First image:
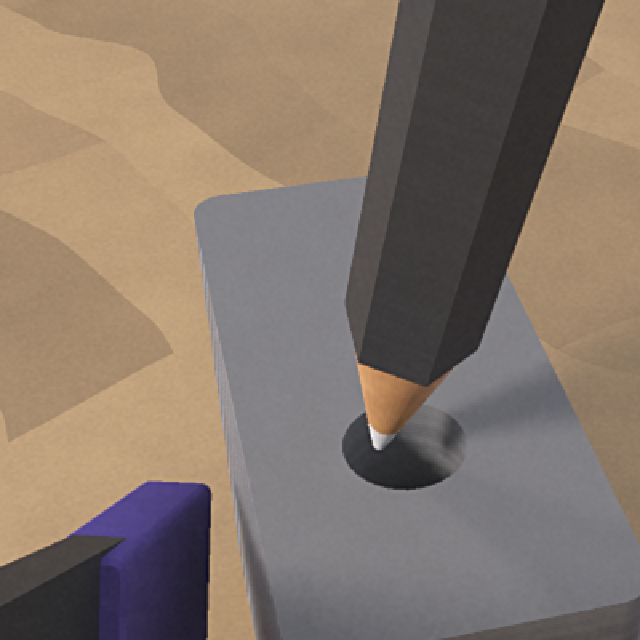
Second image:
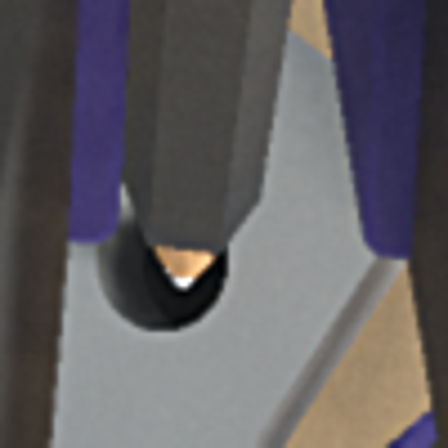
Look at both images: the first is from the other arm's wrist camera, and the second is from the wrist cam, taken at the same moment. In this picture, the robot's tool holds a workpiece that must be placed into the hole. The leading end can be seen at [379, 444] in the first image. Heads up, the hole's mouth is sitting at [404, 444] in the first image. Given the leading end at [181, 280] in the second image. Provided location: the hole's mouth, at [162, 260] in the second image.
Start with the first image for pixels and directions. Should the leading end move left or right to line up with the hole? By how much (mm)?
2 mm right

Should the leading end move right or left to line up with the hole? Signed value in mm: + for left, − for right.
-2

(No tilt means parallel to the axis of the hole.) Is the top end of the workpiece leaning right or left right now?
Right

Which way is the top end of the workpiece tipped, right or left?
It's tipped right.

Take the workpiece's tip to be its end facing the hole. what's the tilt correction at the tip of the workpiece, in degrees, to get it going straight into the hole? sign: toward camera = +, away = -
+19°

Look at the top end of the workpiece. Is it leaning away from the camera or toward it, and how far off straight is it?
Toward the camera, 19 degrees
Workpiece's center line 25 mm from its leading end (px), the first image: [421, 289]
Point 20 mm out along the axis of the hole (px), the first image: [403, 264]
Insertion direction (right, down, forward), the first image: [-0.01, 0.74, 0.68]
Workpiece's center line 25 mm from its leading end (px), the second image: [193, 165]
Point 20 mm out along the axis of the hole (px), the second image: [130, 254]
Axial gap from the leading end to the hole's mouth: 0 mm
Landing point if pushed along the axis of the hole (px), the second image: [182, 280]
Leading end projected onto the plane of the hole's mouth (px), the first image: [379, 446]
